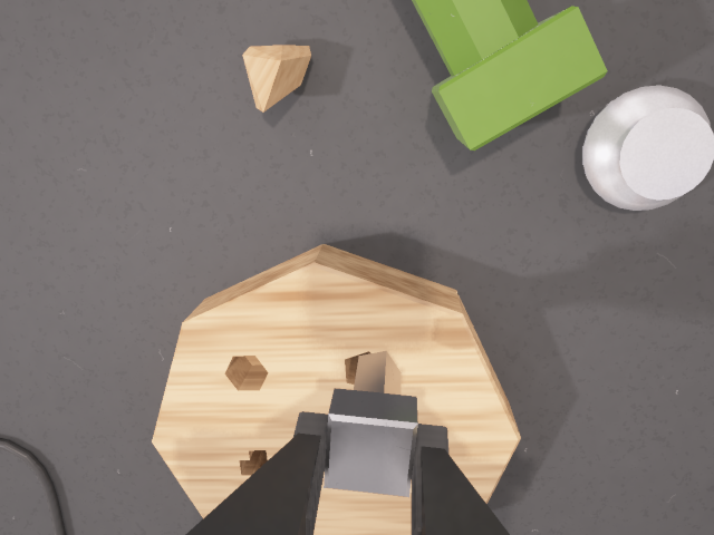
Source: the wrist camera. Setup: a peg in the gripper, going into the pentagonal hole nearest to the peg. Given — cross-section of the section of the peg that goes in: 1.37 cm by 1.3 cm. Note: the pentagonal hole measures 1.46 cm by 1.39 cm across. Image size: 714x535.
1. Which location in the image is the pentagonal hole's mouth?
[363, 370]
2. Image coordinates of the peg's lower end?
[377, 370]
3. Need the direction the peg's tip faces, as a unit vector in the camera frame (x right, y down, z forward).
[0.08, -0.30, 0.95]
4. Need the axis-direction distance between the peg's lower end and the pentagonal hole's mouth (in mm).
21.3 mm
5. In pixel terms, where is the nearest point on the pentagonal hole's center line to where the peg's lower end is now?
[358, 403]
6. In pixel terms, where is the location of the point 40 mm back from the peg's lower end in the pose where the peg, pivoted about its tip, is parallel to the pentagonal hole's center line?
[369, 453]
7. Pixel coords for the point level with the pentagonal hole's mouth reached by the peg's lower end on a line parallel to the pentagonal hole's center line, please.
[380, 340]
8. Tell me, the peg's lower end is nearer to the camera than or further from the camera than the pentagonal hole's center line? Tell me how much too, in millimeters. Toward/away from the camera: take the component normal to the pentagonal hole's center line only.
nearer, 12.1 mm
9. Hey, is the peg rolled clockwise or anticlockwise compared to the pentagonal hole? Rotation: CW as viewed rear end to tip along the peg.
clockwise
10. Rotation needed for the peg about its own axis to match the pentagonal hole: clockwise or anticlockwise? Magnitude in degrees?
anticlockwise, 8°
